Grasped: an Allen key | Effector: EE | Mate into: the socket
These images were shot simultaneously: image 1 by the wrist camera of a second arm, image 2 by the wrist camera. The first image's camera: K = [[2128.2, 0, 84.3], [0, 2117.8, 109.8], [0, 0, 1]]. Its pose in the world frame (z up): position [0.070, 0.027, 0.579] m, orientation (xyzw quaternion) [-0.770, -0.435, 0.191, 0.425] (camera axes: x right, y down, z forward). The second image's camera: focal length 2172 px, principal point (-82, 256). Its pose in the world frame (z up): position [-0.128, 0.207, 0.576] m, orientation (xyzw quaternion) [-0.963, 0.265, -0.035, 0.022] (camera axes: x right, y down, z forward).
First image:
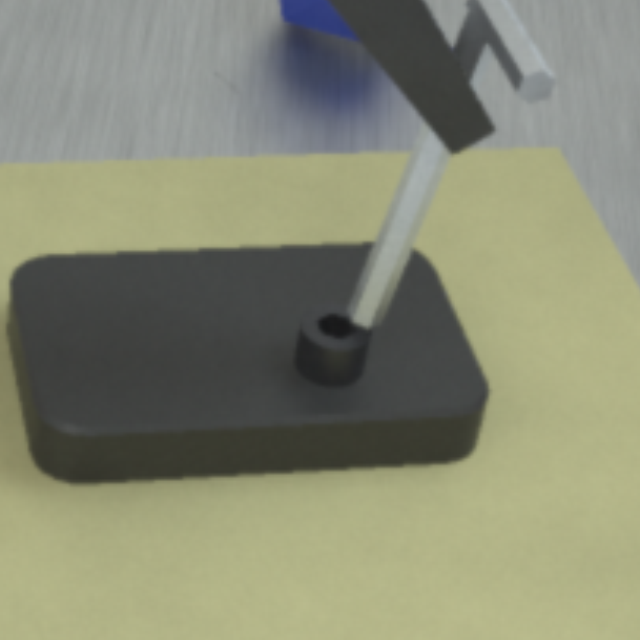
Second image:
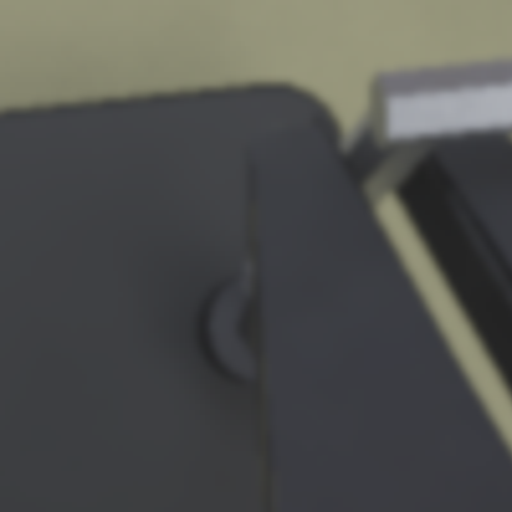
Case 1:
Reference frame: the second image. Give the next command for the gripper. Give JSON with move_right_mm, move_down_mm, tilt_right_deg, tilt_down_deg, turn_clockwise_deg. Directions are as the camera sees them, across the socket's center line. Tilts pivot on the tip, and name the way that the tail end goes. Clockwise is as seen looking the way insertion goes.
{"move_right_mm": 0.2, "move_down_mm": 3.7, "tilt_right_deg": 2, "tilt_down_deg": 10, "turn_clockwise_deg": 0}

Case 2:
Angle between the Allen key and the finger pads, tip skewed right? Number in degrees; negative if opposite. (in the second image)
0

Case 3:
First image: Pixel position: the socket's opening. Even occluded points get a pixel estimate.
(336, 326)

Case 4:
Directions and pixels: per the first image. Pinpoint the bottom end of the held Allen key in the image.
(363, 318)

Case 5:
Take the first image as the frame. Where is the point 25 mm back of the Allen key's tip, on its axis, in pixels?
(422, 173)

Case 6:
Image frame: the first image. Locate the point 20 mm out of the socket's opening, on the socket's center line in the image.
(357, 211)

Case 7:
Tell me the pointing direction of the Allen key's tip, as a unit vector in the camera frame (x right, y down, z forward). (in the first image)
[-0.24, 0.82, 0.52]

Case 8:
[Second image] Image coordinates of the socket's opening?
(267, 326)

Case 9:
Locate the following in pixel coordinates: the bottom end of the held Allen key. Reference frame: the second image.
(267, 283)

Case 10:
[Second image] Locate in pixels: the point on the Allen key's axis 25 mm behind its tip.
(330, 209)

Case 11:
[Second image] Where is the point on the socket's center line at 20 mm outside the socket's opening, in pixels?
(323, 319)

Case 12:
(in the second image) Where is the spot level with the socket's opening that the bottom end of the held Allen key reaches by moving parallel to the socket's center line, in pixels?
(264, 284)

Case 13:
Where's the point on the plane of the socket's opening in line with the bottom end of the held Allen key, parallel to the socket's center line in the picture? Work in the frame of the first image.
(362, 326)

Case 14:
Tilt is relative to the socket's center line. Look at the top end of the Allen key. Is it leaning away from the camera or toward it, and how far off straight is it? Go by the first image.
Away from the camera, 4 degrees
